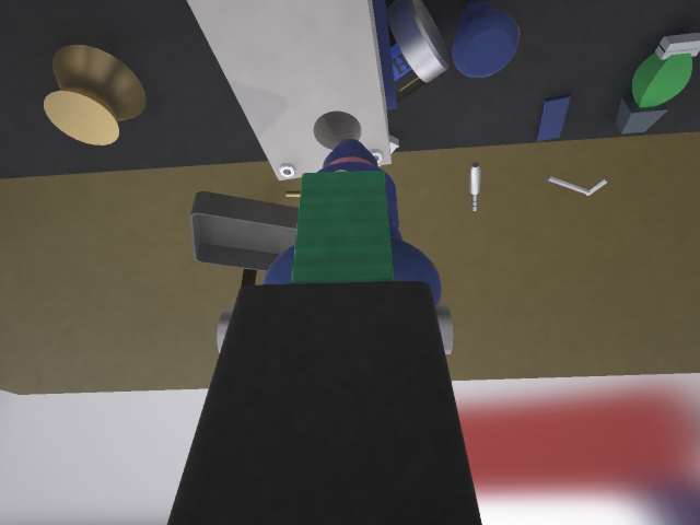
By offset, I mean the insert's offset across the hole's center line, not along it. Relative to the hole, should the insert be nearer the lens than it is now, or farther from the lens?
Farther

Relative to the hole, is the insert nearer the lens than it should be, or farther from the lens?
Nearer

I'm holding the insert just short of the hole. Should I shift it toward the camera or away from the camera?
I should shift it away from the camera.

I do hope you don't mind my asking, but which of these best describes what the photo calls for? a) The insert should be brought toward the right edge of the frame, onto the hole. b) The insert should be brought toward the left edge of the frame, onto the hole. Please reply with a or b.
b
